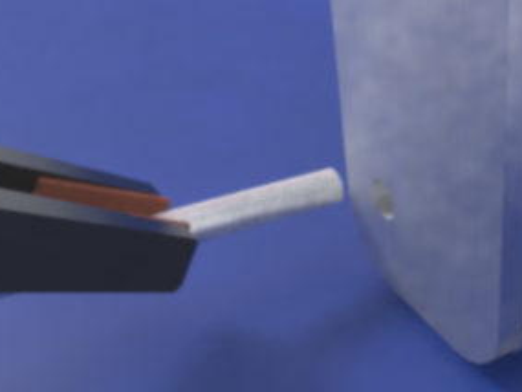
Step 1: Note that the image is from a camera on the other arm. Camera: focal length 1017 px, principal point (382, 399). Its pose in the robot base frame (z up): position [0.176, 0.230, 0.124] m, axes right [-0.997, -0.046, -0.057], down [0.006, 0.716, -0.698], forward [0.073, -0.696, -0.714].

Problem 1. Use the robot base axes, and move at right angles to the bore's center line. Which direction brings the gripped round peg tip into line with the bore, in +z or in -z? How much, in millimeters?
+z, 6 mm

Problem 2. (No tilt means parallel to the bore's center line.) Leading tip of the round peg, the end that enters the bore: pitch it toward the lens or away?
Toward the lens

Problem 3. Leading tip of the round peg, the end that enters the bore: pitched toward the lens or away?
Away

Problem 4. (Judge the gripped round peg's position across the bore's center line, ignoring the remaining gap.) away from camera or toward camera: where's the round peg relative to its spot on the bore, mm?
away from camera, 15 mm

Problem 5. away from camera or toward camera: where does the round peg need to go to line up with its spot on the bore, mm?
toward camera, 15 mm

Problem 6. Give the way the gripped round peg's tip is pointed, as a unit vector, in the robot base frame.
[-0.82, -0.55, -0.11]

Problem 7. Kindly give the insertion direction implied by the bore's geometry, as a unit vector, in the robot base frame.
[-0.83, -0.56, 0.00]

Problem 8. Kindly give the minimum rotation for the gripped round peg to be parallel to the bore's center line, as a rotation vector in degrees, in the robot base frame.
[-4, 5, 0]

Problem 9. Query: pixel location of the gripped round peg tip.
(335, 185)

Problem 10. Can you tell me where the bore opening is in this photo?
(383, 198)

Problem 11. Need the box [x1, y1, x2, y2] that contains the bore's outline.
[372, 178, 394, 219]

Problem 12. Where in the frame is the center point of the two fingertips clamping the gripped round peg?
(170, 238)

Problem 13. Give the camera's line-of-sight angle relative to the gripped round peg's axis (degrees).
65°

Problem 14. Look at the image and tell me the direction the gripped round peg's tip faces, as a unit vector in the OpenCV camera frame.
[0.85, -0.32, 0.41]

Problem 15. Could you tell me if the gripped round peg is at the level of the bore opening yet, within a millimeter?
Yes

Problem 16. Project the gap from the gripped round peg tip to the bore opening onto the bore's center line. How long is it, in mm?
0 mm

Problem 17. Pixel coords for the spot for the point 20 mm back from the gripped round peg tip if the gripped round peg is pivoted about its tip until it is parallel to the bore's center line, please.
(227, 227)

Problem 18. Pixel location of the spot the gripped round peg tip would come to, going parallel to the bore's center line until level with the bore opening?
(338, 184)
